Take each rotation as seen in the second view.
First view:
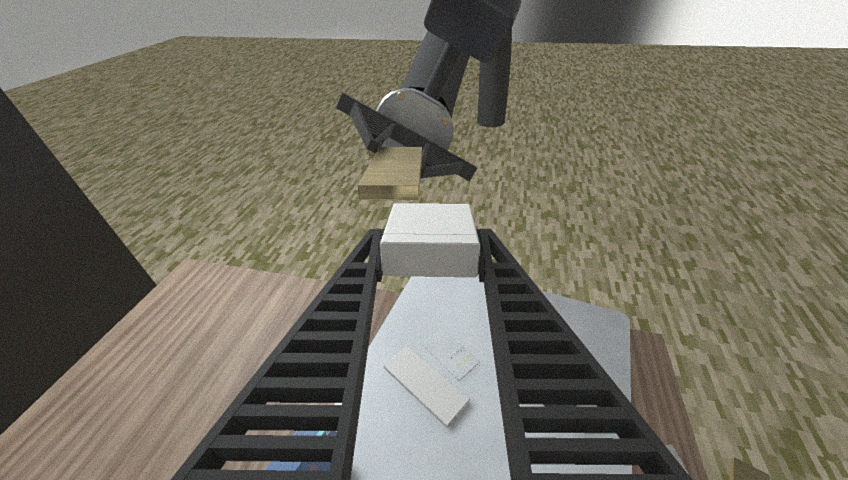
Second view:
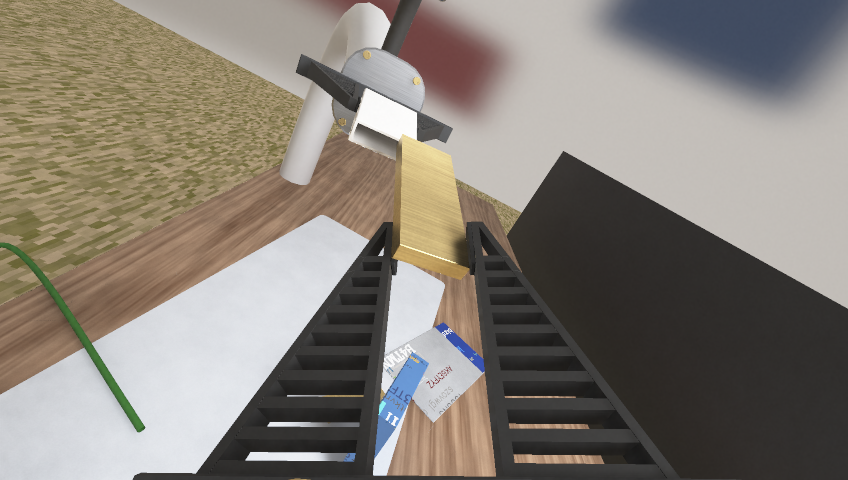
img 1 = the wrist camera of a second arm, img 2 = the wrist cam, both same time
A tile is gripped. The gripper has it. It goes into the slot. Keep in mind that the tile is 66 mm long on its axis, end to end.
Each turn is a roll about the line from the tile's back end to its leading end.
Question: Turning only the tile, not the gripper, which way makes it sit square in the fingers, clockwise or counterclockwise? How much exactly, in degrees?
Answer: 28° counterclockwise
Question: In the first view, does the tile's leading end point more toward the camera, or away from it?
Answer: toward
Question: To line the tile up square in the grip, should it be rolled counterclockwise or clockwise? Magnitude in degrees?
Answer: 28° counterclockwise
